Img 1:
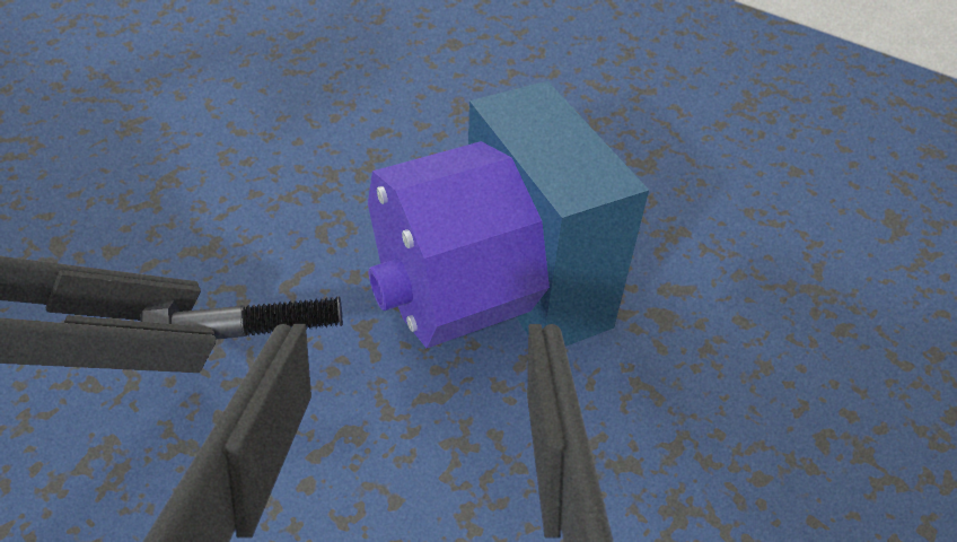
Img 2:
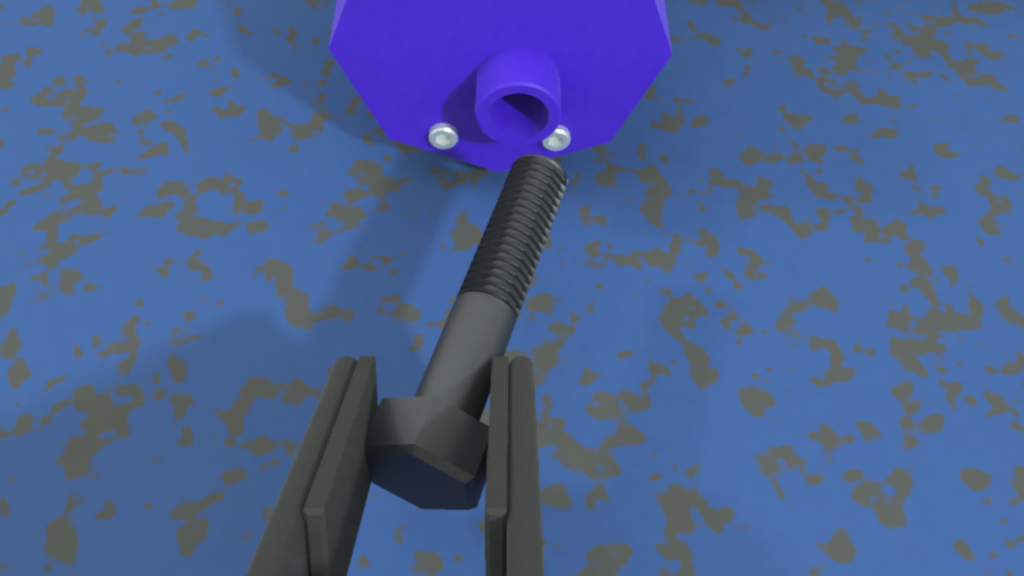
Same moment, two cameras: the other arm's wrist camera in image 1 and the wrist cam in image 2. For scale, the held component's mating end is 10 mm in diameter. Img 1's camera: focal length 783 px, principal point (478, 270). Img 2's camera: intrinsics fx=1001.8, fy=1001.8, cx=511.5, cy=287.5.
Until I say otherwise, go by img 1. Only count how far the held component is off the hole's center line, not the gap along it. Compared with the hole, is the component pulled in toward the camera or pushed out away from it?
Pulled in
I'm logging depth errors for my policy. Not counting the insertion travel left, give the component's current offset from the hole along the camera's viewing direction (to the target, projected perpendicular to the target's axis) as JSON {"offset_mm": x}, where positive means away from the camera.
{"offset_mm": -1.8}
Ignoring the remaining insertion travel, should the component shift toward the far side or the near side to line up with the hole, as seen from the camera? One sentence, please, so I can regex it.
It should shift toward the far side.
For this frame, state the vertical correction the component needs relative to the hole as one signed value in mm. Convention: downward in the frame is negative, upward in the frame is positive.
+3.1 mm
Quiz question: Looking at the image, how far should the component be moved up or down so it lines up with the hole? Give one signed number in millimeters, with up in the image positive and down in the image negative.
+3.1 mm
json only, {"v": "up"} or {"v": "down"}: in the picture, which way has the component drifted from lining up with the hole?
{"v": "down"}
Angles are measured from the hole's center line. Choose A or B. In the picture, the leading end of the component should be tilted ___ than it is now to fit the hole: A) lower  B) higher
B
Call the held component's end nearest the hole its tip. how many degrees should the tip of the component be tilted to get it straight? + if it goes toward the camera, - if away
-12°
